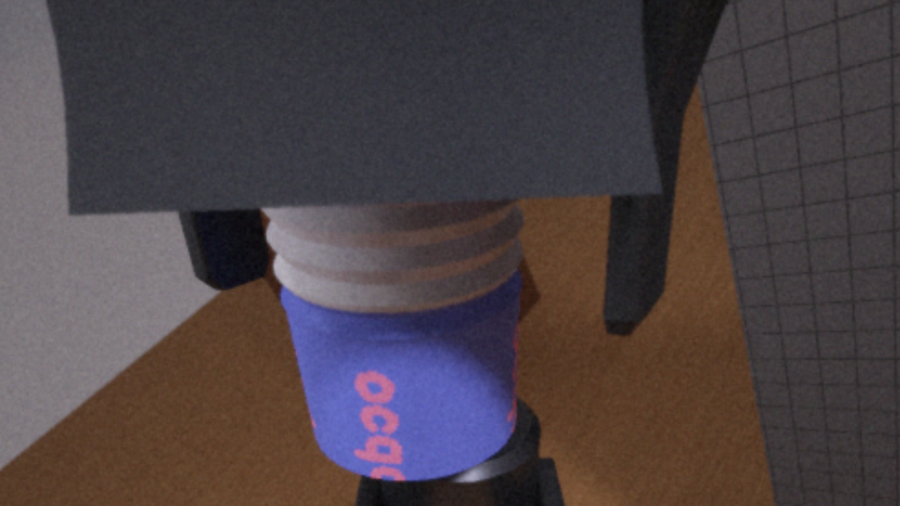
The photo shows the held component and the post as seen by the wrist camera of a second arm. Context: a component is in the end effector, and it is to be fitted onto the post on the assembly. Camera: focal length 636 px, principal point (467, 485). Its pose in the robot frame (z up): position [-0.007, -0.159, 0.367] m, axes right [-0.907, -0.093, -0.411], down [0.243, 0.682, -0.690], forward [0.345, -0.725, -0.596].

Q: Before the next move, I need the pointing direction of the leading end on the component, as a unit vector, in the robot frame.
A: [0.38, 0.04, -0.92]
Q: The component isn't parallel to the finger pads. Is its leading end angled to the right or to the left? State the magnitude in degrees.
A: left, 5°
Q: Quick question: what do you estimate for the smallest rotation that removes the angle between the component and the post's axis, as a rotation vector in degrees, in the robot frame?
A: [0, -1, 0]
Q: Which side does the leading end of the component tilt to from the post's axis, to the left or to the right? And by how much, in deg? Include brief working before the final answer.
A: Leading end at (415, 417)
30 mm back along its center line: (393, 192)
If it were straight, that would be at (399, 193)
The difference has a component of 5.7 px to the left
At about 9.13 px/mm, that's 5.7 / 9.13 = 0.6 mm
Its back end leans asin(0.6 / 30) = 1° that way, so its leading end points to the right
So: right, 1°
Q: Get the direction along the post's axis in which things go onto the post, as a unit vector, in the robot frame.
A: [0.40, 0.03, -0.91]
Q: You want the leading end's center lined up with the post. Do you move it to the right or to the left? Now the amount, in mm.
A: right, 5.9 mm
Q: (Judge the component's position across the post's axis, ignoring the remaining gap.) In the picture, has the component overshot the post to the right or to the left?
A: It has overshot to the left.
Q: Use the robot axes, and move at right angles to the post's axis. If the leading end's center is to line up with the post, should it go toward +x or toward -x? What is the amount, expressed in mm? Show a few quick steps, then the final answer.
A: Move to the right ≈ 5.9 mm, along [-0.90, -0.16, -0.40]
Move away from the viewer ≈ -0.1 mm, along [0.15, -0.99, 0.04]
x: 5.9 × -0.9 + -0.1 × 0.15 = -5.3 mm
So: -x, 5.3 mm
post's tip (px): (457, 418)
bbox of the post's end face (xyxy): [384, 379, 530, 465]
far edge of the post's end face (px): (454, 379)
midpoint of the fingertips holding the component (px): (405, 299)
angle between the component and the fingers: 9°
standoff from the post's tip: 0.5 mm
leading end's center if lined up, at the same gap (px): (457, 415)
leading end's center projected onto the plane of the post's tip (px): (416, 419)
